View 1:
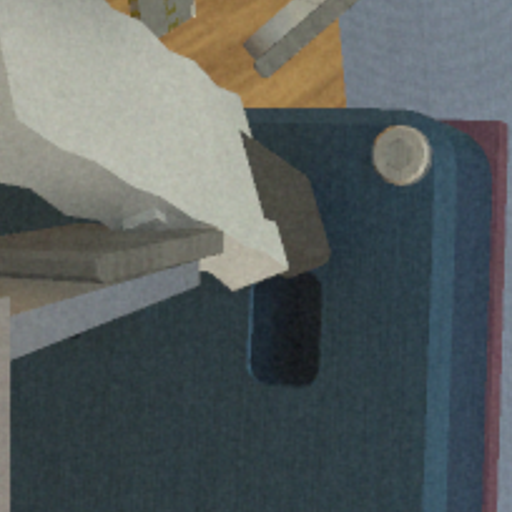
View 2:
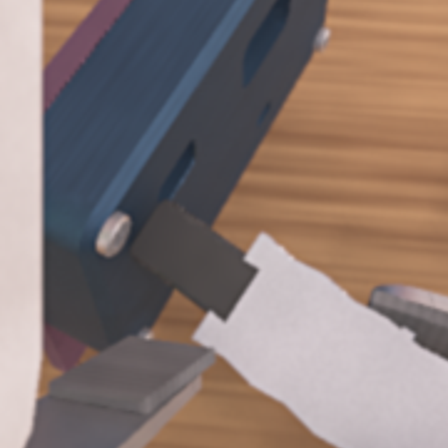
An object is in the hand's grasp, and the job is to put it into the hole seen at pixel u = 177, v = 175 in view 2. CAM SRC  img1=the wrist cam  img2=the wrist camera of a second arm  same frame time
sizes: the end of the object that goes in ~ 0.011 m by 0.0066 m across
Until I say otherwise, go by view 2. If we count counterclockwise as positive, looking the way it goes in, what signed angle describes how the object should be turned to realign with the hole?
-23°
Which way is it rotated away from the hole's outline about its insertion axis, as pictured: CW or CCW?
CCW
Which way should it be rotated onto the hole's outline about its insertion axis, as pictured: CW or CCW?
CW
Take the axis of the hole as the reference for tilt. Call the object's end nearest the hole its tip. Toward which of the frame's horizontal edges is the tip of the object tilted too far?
Toward the top edge
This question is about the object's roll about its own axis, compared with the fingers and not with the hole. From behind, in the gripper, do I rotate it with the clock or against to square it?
with
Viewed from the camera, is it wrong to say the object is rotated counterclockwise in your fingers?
No
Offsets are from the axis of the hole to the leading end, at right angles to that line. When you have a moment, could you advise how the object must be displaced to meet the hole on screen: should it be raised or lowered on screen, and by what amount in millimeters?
Raised, 9.9 mm
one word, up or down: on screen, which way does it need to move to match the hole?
up
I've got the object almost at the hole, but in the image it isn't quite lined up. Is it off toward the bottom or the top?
bottom
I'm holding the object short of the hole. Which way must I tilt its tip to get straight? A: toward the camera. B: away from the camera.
A
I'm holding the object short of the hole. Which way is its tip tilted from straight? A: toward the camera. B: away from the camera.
B
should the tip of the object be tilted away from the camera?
no
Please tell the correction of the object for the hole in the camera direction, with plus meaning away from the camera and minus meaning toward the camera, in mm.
+5.6 mm
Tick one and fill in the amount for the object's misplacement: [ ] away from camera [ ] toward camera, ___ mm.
Toward camera, 5.6 mm
